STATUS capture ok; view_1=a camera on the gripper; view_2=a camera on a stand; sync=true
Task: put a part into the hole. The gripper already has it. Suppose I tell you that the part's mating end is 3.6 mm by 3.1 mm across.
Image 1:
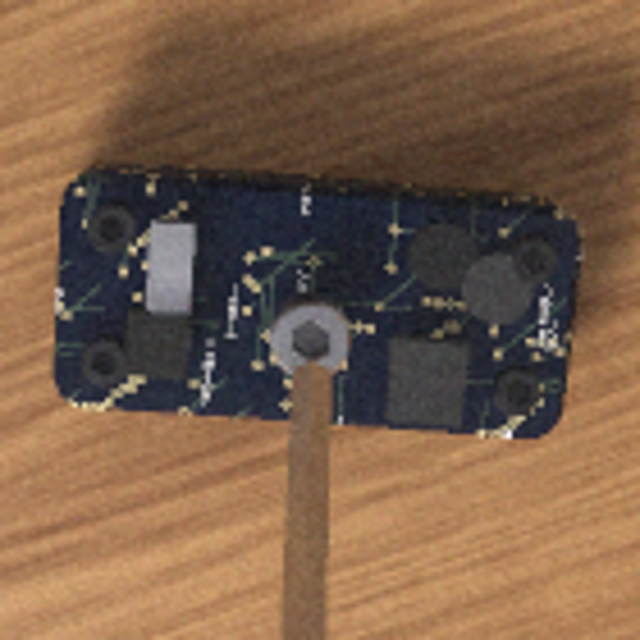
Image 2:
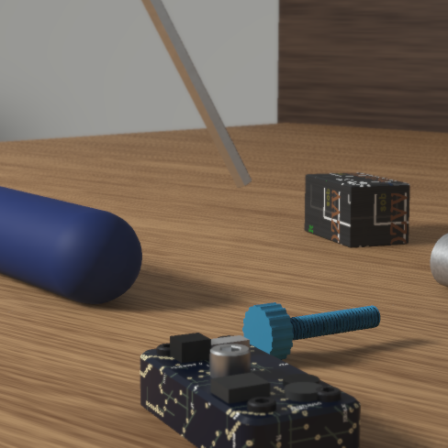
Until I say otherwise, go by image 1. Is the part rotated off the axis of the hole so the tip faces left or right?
right

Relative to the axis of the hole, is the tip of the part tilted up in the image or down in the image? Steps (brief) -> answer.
Tip at x=311, y=375
20 mm back along its center line: x=305, y=558
If it were straight, that would be at x=323, y=438
The difference has a component of 130.2 px down in the image
At about 13.6 px/mm, that's 130.2 / 13.6 = 9.6 mm
Its back end leans asin(9.6 / 20) = 29° that way, so its tip points up in the image
Answer: up

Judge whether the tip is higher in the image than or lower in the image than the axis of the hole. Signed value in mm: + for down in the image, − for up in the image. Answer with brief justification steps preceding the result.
Tip at x=311, y=375, hole at x=311, y=341
Gap along the axis ≈ 32.7 mm
Pushed straight in, it lands at x=297, y=304
Its miss has a component of 37.1 px up in the image
Scale that way ≈ 9.88 px/mm
Offset = 37.1 / 9.88 = 3.8 mm
Answer: -3.8

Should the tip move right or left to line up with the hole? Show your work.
Tip at x=311, y=375, hole at x=311, y=341
Gap along the axis ≈ 32.7 mm
Pushed straight in, it lands at x=297, y=304
Its miss has a component of 13.6 px left
Scale that way ≈ 10.1 px/mm
Offset = 13.6 / 10.1 = 1.3 mm
Answer: right
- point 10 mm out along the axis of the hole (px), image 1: x=315, y=362
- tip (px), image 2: x=244, y=183
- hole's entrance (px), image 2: x=230, y=348
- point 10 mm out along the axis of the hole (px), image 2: x=230, y=299
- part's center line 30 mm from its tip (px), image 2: x=176, y=49
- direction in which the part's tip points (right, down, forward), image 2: [0.40, 0.85, 0.34]
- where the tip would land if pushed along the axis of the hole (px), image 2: x=243, y=344

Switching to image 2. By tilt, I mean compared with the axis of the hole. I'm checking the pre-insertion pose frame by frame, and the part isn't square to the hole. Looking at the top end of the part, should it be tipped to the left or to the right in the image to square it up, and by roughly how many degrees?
To the right, about 26°

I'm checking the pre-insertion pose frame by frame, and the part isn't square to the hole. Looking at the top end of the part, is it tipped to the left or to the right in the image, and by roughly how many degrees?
To the left, about 26°
